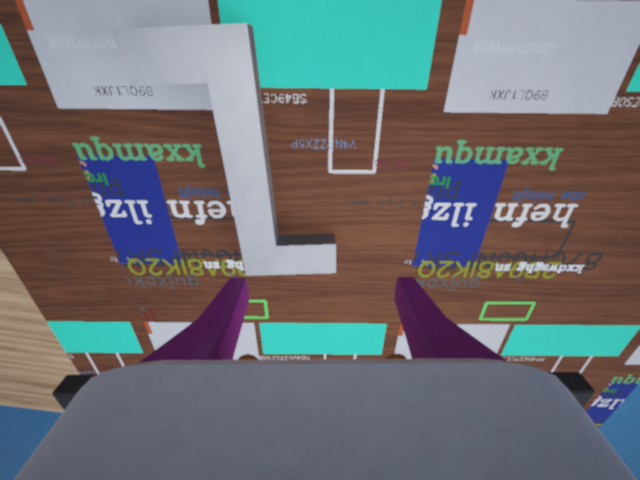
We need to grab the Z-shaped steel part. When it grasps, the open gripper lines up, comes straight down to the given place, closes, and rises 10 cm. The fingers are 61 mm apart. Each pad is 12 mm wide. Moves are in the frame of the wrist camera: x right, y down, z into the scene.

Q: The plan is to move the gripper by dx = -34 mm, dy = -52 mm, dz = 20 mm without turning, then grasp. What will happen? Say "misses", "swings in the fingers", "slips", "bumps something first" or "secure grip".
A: secure grip

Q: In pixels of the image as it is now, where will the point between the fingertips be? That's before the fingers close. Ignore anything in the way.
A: [250, 173]

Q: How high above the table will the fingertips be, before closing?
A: 5 mm

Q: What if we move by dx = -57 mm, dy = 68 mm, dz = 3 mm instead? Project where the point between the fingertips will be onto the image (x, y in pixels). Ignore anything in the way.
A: [186, 448]

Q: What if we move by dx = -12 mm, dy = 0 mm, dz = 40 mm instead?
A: [299, 276]

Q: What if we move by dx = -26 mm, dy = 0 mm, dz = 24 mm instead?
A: [268, 280]

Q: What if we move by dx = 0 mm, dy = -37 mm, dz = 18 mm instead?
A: [321, 204]

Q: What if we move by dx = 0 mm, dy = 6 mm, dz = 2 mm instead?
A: [321, 301]

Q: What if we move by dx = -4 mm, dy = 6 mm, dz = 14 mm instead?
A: [312, 296]

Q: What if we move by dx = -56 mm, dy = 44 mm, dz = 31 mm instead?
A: [214, 363]
